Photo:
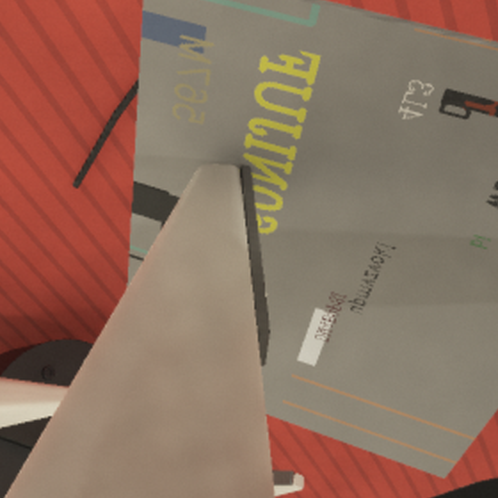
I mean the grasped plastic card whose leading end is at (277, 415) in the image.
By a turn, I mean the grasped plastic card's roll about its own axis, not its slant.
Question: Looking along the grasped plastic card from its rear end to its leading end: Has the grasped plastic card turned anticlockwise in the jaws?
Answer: no

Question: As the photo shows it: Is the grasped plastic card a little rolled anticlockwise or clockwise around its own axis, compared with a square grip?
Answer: clockwise

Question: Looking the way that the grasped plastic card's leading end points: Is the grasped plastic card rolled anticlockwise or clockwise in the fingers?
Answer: clockwise

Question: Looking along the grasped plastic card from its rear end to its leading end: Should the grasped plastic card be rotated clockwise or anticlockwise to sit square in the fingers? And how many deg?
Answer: 16 degrees anticlockwise
